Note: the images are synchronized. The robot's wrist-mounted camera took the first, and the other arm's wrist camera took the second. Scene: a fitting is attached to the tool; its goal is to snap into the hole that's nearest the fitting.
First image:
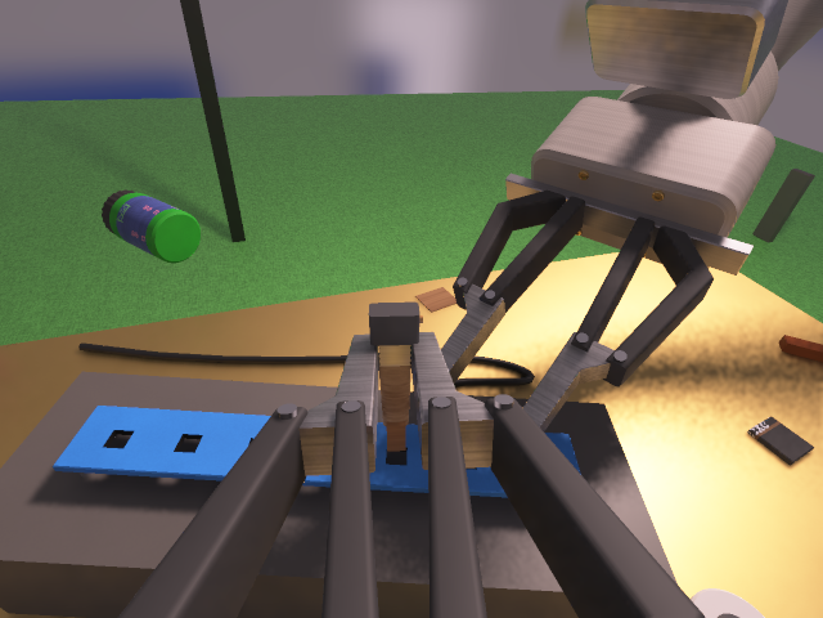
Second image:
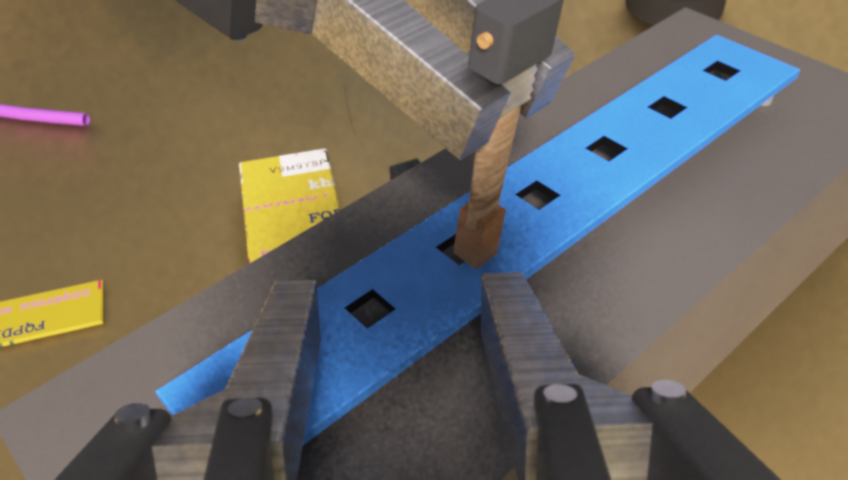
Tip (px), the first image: [396, 444]
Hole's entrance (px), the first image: [396, 455]
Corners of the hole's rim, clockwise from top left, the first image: [387, 446], [407, 447], [406, 465], [385, 464]
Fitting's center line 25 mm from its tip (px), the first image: [395, 398]
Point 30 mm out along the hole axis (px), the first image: [400, 405]
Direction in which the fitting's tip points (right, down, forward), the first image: [0.00, 0.84, 0.55]
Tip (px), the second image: [474, 254]
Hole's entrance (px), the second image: [459, 247]
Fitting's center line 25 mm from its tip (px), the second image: [489, 172]
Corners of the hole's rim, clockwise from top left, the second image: [435, 247], [460, 230], [484, 248], [459, 265]
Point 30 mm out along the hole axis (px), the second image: [460, 145]
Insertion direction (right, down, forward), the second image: [0.03, 0.71, 0.70]
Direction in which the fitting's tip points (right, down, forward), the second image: [-0.08, 0.68, 0.73]
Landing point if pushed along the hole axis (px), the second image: [474, 256]
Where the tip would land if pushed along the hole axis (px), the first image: [396, 445]
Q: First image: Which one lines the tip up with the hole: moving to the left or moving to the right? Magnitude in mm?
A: 0 mm
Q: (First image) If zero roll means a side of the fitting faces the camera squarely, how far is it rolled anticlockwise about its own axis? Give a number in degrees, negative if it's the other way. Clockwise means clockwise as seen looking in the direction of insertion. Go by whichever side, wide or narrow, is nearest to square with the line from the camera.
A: 1.0
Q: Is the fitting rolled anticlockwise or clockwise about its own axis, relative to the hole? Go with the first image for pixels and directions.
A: Anticlockwise
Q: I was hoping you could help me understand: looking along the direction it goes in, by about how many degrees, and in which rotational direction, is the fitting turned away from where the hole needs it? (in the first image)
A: 4.6° counterclockwise
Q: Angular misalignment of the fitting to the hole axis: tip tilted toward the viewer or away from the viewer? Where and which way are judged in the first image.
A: Toward
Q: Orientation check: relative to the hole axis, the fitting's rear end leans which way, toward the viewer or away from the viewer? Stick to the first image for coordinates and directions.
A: Away
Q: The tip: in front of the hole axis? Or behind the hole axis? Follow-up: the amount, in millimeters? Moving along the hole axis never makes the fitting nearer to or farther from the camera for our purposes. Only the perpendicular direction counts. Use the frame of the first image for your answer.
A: Behind, 5 mm
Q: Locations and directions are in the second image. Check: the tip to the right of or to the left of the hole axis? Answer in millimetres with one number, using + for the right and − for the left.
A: 4
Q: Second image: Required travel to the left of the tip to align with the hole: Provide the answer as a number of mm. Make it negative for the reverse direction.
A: 4
